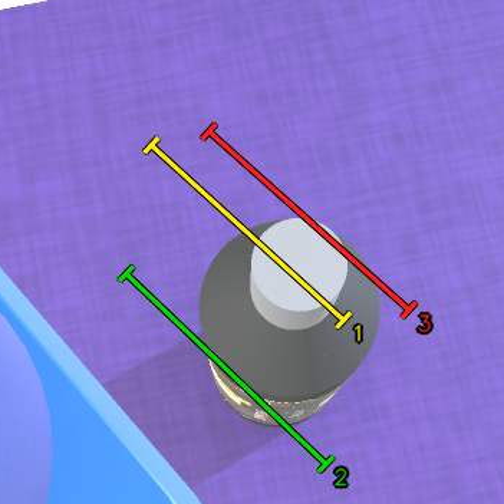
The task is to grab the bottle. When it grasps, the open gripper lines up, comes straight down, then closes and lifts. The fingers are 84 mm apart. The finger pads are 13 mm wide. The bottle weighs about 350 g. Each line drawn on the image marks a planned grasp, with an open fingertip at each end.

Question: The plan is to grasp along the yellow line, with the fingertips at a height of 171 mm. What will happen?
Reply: It's held firmly, and lifts cleanly.
